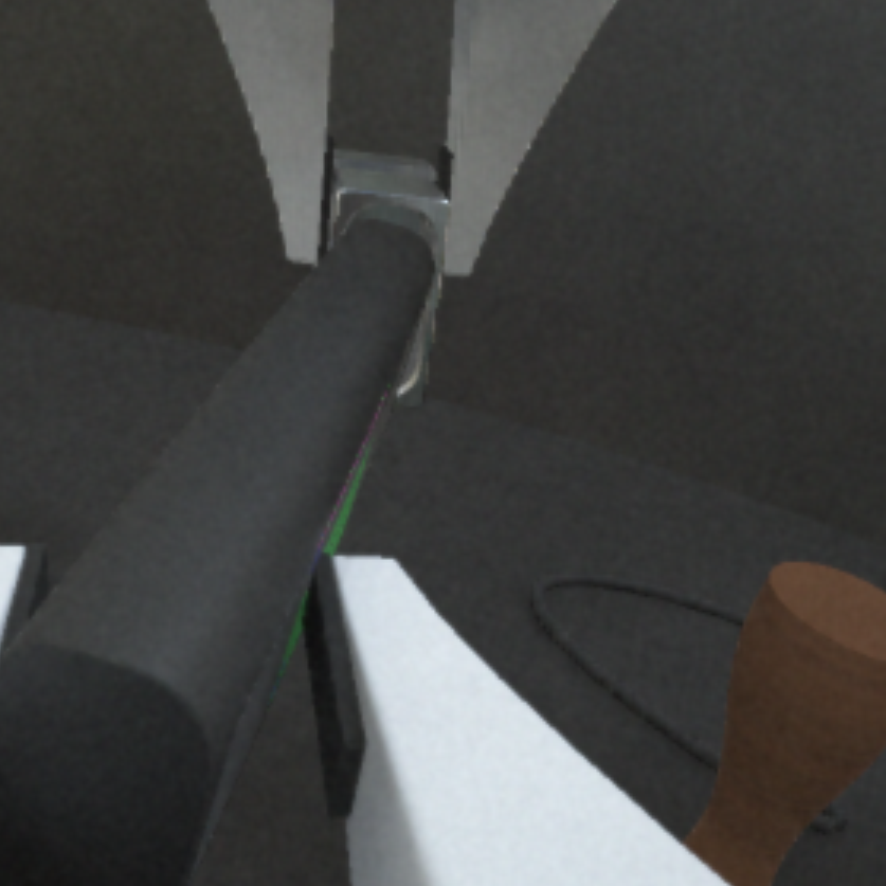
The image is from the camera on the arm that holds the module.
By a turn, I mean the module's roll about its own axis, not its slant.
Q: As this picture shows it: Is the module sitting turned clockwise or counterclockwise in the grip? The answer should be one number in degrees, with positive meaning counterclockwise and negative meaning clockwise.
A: -8
